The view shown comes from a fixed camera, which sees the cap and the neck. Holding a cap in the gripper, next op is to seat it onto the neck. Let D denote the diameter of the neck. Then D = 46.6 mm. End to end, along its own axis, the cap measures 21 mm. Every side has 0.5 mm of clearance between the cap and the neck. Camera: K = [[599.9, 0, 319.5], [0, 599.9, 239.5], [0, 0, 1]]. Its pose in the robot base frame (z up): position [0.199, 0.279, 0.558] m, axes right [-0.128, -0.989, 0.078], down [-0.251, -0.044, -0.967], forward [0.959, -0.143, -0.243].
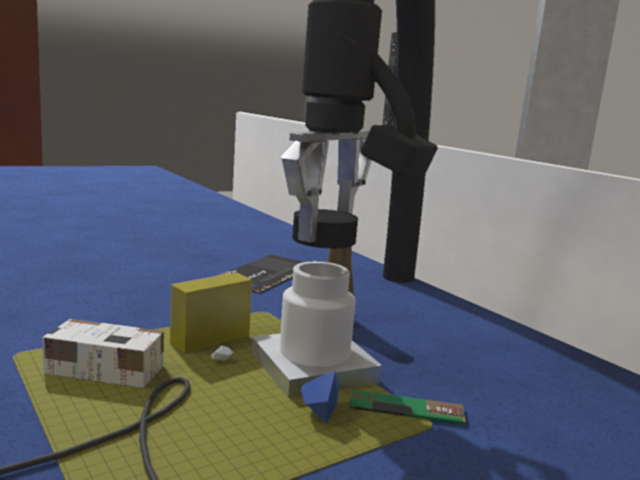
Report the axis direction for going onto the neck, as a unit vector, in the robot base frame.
[0.00, 0.00, -1.00]
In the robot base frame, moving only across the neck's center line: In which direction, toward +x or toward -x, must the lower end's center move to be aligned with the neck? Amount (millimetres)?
Hard to tell from this view: probably between 8 mm -x and 3 mm +x. I'd look again from closer, or from another side.
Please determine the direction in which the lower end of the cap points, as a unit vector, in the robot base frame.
[0.00, 0.00, -1.00]
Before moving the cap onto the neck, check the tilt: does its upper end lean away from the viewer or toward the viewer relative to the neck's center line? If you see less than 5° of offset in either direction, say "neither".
neither
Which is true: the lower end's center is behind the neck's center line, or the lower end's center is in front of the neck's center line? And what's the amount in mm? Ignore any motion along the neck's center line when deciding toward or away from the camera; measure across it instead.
Can't tell exactly from this view: somewhere between 11 mm in front and 2 mm behind. I'd look again from closer, or from another side.
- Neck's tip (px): (321, 269)
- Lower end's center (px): (324, 240)
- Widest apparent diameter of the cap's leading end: 64 px
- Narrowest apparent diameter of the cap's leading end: 16 px
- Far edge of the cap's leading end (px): (324, 232)
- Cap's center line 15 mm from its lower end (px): (325, 222)
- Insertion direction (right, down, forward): [-0.08, 0.97, 0.24]
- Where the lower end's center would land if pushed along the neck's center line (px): (321, 269)
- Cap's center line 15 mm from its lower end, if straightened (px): (325, 222)
